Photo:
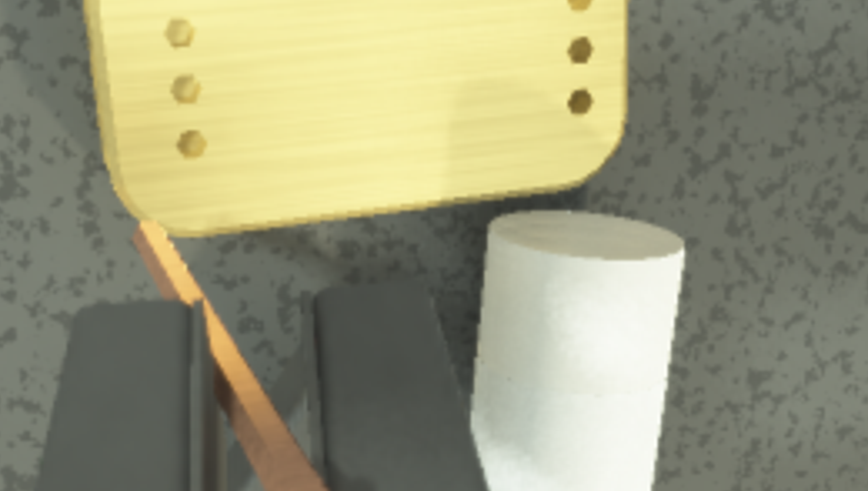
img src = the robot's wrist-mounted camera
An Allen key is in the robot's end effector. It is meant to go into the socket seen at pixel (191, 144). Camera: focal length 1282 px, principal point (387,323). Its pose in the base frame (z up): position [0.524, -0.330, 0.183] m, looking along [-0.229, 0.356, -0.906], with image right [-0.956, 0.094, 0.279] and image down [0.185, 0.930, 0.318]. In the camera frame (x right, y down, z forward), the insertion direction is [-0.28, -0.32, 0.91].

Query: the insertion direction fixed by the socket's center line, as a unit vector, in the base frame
[0.00, 0.00, -1.00]
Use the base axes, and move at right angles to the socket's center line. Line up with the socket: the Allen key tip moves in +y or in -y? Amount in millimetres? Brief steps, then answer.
Move right ≈ 8.7 mm, along [-1.00, 0.10, 0.00]
Move down in the image ≈ -5.5 mm, along [0.10, 1.00, 0.00]
y: 8.7 × 0.1 + -5.5 × 1.0 = -4.6 mm
=> 4.6 mm -y
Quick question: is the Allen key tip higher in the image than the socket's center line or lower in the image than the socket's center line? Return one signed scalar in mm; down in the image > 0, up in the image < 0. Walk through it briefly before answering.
Tip at (148,235), socket at (191,144)
Gap along the axis ≈ 24.4 mm
Pushed straight in, it lands at (128,189)
Its miss has a component of 40.7 px down in the image
Scale that way ≈ 7.36 px/mm
Offset = 40.7 / 7.36 = 5.5 mm
=> 5.5
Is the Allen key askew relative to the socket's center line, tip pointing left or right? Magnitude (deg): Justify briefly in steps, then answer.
Tip at (148,235)
50 mm back along its center line: (237,388)
If it were straight, that would be at (216,393)
The difference has a component of 21.5 px right
At about 12.26 px/mm, that's 21.5 / 12.26 = 1.8 mm
Its back end leans asin(1.8 / 50) = 2° that way, so its tip points left
=> 2° left
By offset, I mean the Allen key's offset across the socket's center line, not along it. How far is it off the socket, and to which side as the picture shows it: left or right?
8.7 mm to the left
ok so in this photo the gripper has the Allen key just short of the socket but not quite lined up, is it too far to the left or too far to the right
too far to the left
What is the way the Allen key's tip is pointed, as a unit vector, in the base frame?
[0.04, 0.00, -1.00]
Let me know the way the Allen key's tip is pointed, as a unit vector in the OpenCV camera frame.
[-0.31, -0.31, 0.90]
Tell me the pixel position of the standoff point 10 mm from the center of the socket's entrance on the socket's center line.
(202,159)
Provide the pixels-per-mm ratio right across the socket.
7.5
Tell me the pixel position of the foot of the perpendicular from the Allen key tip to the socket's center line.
(221,184)
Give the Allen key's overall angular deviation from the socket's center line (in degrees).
2
